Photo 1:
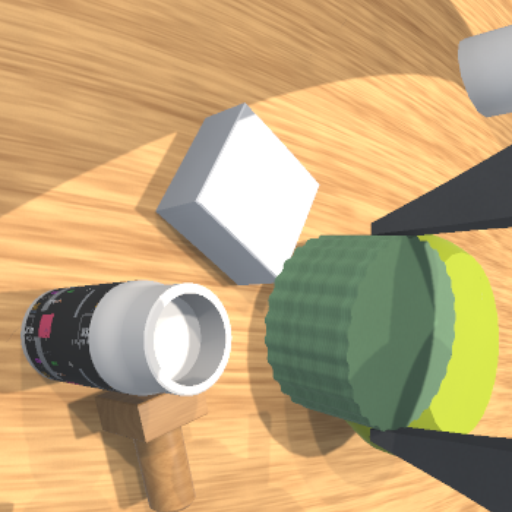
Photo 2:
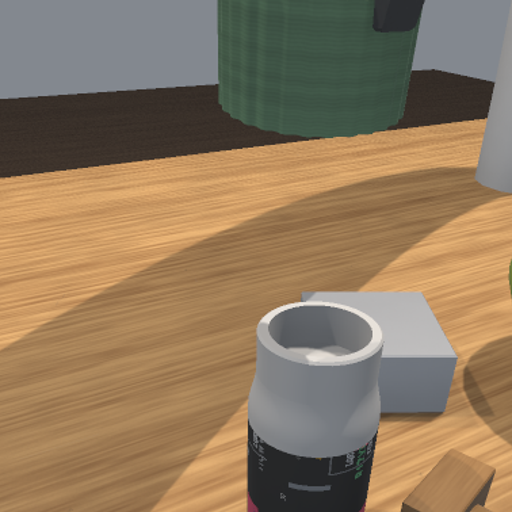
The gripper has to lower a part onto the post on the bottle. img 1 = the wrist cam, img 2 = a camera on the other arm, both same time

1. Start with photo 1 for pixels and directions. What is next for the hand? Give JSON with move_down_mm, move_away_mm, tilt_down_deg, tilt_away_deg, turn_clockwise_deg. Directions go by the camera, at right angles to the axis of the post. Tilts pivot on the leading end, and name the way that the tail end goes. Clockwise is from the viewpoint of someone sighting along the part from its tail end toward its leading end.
{"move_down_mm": 5.0, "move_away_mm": 3.7, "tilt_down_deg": -6, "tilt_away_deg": 3, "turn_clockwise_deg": 0}
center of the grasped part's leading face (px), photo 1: (327, 322)
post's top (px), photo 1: (191, 339)
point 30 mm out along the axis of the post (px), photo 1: (264, 342)
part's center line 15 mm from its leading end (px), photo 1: (379, 330)
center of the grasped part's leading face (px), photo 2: (311, 103)
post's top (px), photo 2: (320, 329)
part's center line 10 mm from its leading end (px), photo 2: (315, 51)
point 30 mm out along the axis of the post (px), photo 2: (329, 217)
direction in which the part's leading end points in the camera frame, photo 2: [-0.05, 0.73, 0.68]
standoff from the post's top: 54.0 mm
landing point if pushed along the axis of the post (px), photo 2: (297, 324)
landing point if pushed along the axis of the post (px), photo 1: (182, 322)
